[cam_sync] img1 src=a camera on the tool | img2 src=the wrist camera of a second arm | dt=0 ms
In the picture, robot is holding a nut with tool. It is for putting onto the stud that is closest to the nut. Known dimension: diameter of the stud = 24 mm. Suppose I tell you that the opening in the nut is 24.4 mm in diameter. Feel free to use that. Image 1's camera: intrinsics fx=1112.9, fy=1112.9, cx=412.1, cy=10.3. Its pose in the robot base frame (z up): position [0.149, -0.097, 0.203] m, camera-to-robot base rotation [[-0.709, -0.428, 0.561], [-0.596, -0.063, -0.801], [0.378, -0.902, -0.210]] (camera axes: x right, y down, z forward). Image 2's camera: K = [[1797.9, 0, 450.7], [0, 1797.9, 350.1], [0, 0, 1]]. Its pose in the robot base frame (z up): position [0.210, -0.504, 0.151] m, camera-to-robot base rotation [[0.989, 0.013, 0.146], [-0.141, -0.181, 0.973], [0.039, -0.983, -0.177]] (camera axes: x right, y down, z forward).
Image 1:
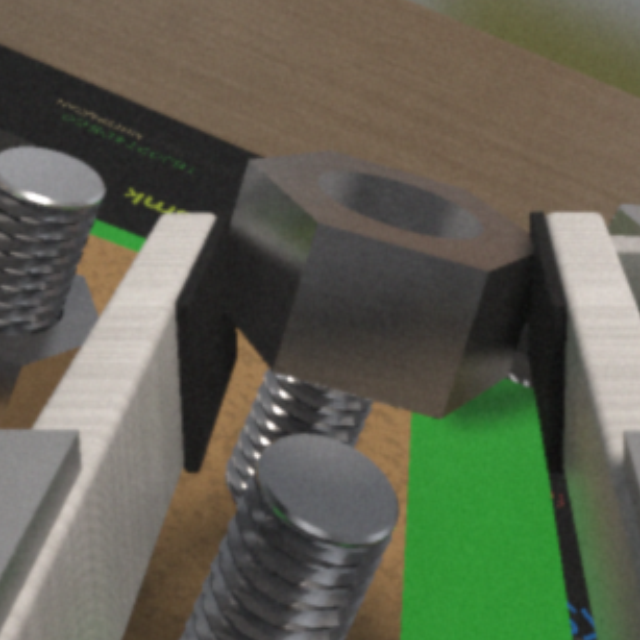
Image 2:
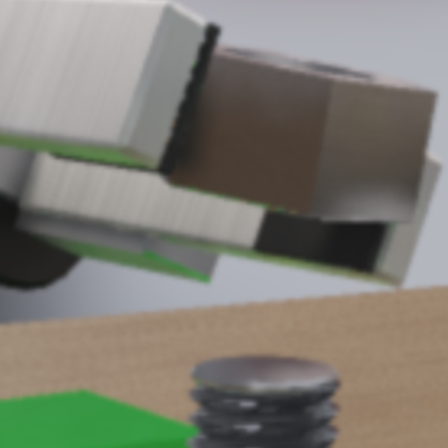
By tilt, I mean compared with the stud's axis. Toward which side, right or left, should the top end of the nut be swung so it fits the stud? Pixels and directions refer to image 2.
left
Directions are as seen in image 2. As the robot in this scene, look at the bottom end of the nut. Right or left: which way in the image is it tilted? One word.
left
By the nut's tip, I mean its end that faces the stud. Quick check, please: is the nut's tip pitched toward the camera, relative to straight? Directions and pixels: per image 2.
No
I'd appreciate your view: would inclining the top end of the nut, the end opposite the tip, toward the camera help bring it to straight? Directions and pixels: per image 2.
No
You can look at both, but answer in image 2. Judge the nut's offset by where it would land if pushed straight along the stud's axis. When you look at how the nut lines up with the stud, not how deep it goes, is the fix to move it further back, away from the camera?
No
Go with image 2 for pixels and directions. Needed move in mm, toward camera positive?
6.9 mm
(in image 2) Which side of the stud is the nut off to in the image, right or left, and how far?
Right, 1.4 mm
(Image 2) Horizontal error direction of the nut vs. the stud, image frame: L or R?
R
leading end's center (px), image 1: (359, 337)
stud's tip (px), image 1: (330, 482)
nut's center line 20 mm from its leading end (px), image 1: (399, 206)
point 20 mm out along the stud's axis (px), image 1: (379, 373)
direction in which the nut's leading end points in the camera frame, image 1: [-0.29, 0.95, 0.09]
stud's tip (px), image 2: (265, 368)
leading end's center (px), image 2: (277, 193)
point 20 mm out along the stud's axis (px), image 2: (267, 240)
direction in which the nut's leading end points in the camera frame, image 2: [-0.19, 0.96, 0.19]
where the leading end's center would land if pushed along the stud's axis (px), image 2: (274, 360)
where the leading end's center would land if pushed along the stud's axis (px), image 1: (293, 488)
